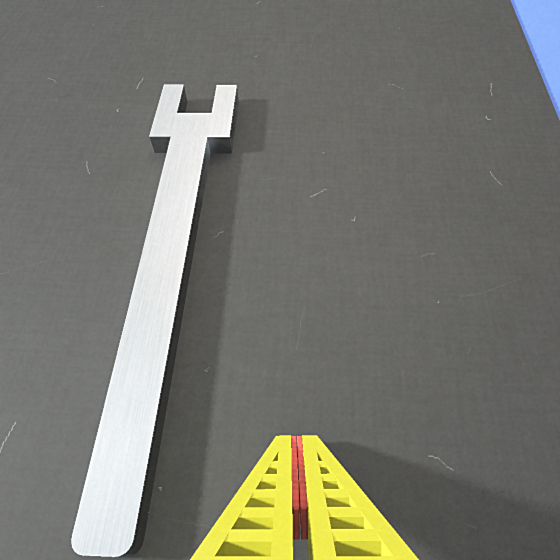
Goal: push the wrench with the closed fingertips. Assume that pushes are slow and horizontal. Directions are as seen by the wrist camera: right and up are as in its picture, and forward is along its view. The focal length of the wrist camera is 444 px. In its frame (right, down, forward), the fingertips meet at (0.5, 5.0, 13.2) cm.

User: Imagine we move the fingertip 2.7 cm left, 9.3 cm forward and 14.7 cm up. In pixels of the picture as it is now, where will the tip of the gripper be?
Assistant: (237, 87)

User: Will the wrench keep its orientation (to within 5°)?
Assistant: Yes.
